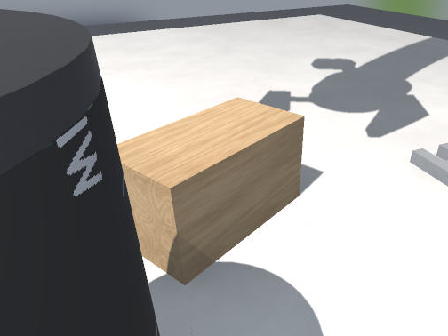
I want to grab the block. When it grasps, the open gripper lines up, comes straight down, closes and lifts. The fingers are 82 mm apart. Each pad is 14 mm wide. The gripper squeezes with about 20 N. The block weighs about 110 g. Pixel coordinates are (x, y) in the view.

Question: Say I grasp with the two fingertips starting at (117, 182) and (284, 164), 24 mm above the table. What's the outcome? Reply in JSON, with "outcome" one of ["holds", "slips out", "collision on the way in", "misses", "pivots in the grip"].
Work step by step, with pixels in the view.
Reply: Way in: a finger hits the block at (293, 117).
Answer: {"outcome": "collision on the way in"}
